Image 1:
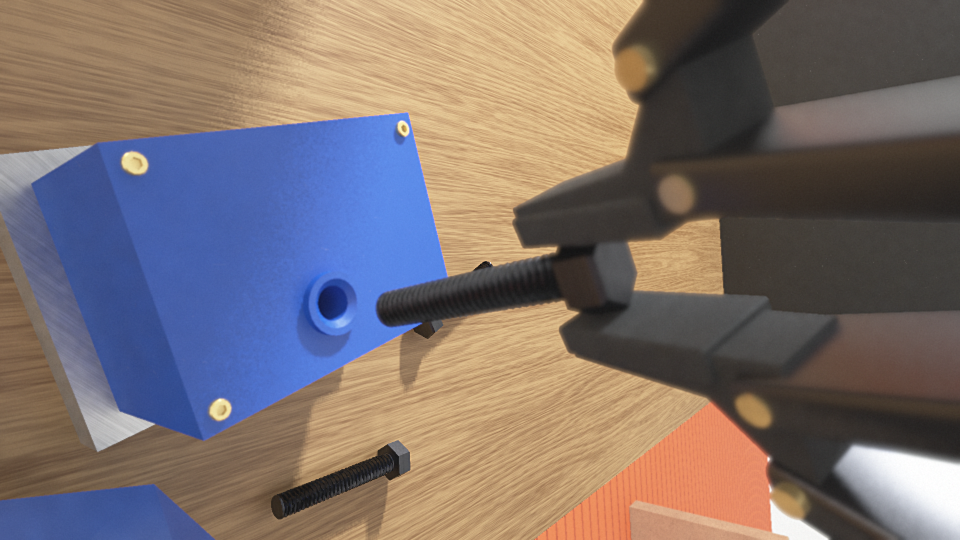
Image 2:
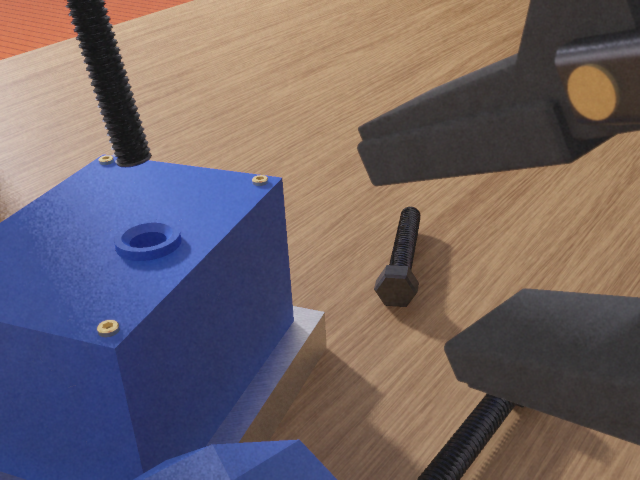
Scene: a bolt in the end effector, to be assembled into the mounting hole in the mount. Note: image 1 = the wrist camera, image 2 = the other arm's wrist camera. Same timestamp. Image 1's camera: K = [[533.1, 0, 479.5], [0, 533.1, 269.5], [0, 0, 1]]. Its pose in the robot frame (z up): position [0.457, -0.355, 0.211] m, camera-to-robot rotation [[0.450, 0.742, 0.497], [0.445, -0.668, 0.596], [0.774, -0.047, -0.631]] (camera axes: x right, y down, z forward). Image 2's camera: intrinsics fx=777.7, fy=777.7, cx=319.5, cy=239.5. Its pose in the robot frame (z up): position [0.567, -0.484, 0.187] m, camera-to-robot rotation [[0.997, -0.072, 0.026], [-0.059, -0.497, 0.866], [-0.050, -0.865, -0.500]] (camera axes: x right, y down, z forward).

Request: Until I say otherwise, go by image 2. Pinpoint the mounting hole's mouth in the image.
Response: (147, 234)
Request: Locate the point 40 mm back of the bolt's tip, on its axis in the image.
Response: (88, 12)
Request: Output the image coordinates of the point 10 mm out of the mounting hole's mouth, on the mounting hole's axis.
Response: (141, 204)
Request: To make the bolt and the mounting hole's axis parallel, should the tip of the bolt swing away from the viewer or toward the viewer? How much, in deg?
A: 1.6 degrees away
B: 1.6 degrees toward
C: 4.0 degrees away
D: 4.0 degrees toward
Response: C
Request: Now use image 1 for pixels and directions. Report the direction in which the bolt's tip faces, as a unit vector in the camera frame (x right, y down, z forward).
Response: [-0.73, 0.17, 0.66]
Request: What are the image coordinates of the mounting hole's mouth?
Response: (337, 303)
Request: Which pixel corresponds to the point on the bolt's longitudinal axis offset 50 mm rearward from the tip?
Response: (541, 279)
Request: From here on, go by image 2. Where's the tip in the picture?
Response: (134, 160)
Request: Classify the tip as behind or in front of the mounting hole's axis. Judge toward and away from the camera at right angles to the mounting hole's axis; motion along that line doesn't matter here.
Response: In front
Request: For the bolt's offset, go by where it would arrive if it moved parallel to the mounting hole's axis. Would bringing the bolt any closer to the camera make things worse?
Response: Yes
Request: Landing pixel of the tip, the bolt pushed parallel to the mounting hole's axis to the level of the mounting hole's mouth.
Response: (148, 237)
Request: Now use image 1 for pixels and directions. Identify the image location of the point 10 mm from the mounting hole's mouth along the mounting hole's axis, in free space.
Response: (358, 302)
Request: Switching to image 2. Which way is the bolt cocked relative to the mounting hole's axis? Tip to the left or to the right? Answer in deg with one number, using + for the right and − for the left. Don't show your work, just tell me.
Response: 6.5
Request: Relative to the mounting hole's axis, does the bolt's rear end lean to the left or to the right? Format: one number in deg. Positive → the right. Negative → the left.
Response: -6.5
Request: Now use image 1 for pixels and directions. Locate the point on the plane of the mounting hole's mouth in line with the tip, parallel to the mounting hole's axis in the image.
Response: (334, 309)
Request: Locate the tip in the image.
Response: (389, 309)
